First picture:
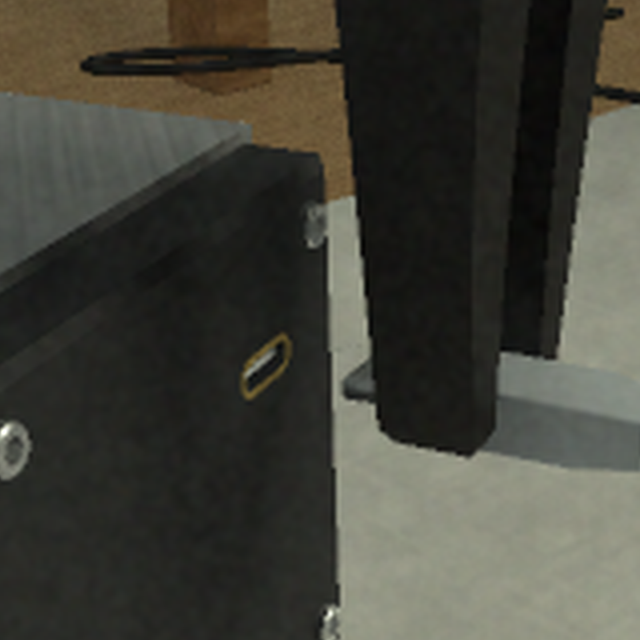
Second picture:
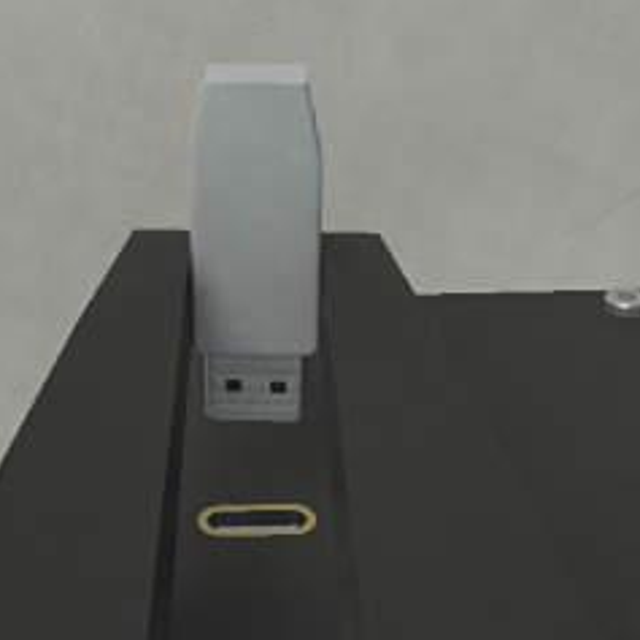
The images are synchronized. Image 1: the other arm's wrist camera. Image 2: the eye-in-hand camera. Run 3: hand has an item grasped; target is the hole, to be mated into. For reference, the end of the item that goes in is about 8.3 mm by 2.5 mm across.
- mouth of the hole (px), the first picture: [265, 365]
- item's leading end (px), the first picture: [359, 375]
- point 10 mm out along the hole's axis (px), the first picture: [358, 382]
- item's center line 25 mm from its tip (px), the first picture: [609, 423]
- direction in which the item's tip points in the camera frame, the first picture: [-0.90, -0.19, 0.40]
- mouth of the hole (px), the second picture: [257, 520]
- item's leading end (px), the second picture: [255, 415]
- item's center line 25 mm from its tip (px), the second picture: [255, 128]
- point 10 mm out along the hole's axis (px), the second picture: [255, 411]
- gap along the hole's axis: 10.2 mm
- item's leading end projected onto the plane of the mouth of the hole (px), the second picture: [256, 526]
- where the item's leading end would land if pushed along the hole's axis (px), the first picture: [265, 357]
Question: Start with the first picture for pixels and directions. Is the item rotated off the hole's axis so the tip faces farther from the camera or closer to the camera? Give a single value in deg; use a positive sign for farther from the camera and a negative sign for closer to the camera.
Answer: 1
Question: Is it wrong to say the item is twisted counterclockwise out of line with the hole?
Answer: Yes
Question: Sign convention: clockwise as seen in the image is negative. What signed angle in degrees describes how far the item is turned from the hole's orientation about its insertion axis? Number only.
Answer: -4
